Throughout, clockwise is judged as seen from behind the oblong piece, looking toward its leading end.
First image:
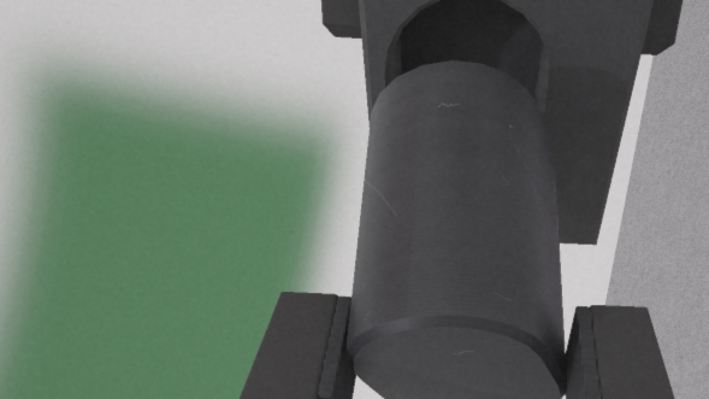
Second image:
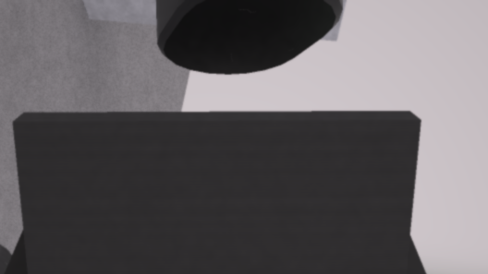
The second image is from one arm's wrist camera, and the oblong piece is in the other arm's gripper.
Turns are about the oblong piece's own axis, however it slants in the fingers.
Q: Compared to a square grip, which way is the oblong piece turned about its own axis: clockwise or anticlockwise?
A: anticlockwise

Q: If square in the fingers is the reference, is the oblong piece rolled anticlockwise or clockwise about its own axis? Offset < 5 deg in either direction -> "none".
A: anticlockwise
